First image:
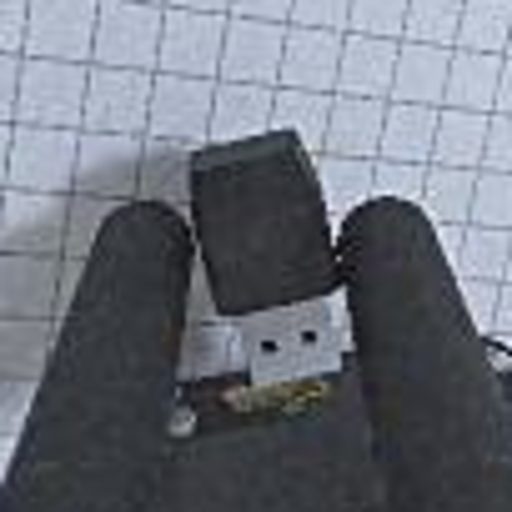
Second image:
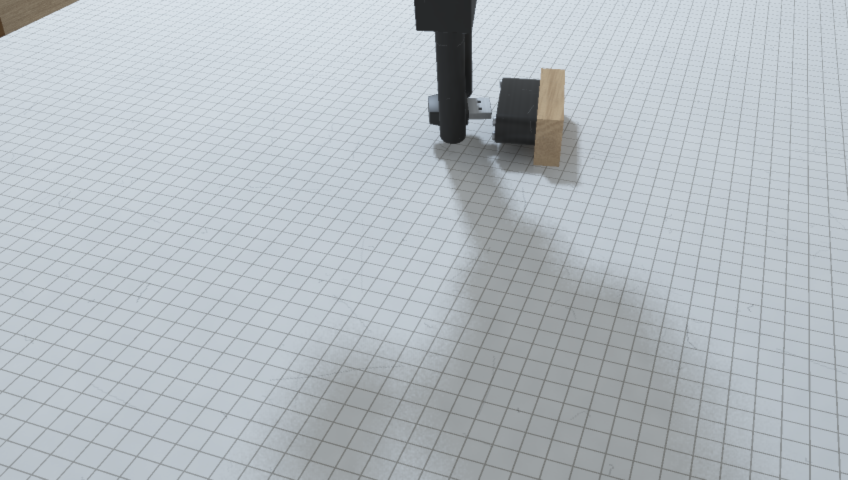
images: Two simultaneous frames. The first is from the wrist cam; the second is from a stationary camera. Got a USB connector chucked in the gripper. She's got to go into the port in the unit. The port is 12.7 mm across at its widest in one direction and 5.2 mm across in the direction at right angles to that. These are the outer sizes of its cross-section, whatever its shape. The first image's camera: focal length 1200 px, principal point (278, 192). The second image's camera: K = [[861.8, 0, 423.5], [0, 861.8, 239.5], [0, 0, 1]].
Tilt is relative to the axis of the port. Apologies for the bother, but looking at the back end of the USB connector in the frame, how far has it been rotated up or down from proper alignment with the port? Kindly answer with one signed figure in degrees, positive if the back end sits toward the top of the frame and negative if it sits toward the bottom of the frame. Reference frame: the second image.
-5°

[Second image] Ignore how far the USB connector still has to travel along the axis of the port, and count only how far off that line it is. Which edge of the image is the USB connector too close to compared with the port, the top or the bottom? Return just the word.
top

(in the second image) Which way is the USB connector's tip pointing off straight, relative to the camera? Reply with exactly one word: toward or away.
away

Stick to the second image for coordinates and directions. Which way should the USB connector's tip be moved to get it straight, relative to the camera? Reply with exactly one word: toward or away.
toward

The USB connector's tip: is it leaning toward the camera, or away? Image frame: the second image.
away
